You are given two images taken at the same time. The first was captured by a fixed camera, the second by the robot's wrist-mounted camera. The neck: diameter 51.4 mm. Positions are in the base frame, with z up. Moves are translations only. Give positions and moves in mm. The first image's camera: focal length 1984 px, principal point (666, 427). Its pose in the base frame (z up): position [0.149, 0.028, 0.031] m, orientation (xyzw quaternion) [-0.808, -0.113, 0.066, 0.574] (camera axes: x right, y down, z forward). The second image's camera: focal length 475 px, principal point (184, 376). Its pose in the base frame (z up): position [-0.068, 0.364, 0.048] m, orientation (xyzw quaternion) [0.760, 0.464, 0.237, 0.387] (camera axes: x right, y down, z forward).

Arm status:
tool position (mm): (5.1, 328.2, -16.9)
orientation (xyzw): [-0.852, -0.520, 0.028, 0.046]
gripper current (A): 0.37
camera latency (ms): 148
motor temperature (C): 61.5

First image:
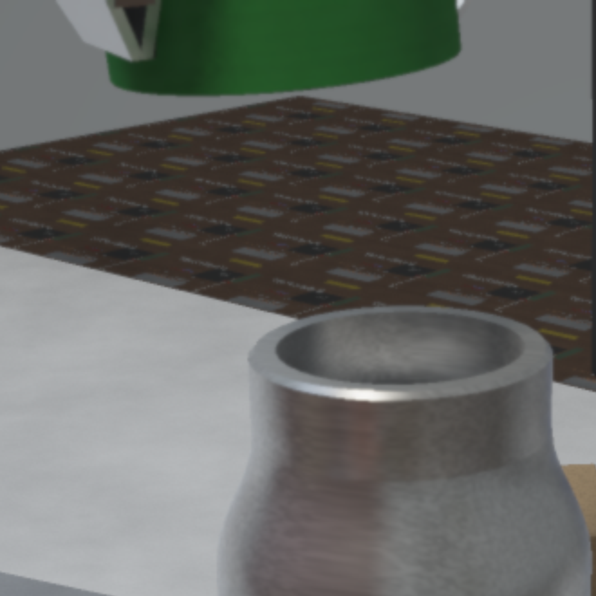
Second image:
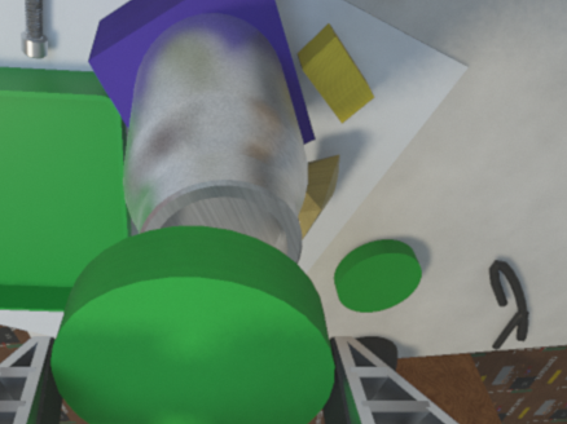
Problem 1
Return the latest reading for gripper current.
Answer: 0.37 A
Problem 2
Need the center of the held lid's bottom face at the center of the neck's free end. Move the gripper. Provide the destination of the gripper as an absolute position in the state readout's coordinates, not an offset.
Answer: (23.9, 328.4, -63.5)
